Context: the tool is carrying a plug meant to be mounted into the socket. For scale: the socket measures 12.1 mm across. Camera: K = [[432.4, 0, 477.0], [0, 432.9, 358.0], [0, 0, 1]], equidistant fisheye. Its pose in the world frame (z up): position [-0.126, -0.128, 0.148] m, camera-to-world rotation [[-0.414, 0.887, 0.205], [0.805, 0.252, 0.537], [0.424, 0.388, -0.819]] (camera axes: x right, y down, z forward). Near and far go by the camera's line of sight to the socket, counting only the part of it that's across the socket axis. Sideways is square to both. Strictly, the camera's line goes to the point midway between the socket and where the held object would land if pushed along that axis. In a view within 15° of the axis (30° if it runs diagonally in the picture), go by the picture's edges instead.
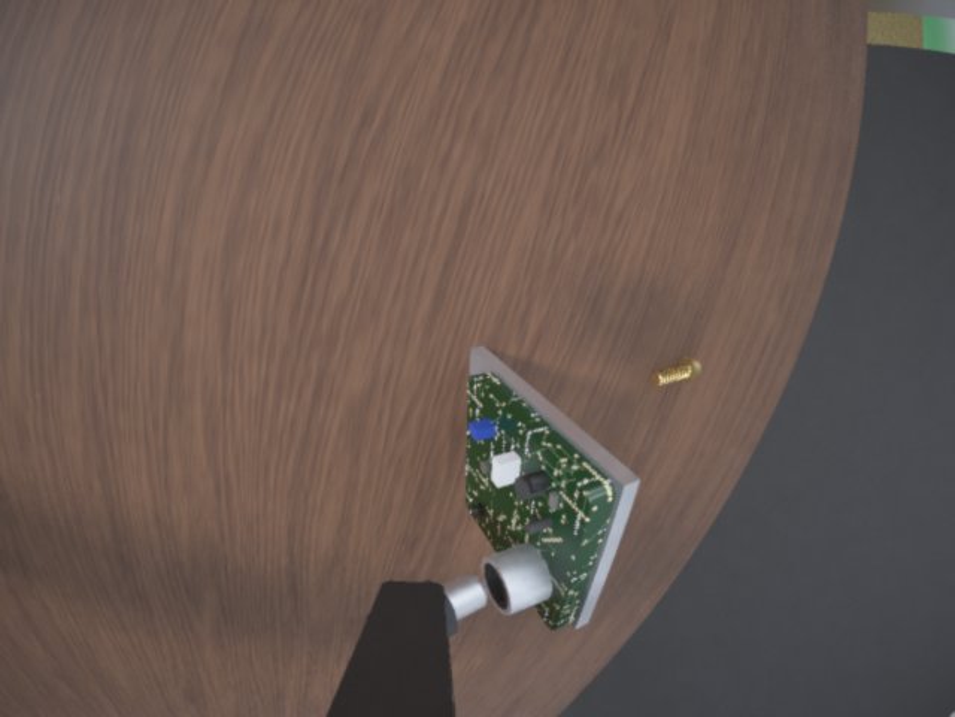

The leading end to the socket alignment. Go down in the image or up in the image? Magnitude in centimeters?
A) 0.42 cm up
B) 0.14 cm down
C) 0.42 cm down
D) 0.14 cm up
B
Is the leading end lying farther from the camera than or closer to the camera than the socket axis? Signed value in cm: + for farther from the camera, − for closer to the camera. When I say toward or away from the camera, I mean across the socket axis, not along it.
-0.71
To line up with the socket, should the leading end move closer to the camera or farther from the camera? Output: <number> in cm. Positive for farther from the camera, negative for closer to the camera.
0.71
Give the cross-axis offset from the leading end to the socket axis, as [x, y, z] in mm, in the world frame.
[6.1, 2.9, -2.5]
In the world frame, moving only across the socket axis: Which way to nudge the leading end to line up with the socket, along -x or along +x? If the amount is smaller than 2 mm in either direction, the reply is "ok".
+x
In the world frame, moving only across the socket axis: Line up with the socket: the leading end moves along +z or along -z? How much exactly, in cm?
0.25 cm -z
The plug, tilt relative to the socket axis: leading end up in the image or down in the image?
up
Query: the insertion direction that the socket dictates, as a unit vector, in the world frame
[-0.43, 0.90, 0.00]
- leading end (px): (479, 588)
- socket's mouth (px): (495, 586)
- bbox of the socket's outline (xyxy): [487, 569, 504, 603]
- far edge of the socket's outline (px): (490, 588)
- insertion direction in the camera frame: [0.91, -0.15, 0.40]
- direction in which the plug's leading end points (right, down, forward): [0.81, -0.18, 0.55]
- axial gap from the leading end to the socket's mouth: 0.73 cm
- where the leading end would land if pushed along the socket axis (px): (500, 580)
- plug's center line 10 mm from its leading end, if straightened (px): (449, 598)
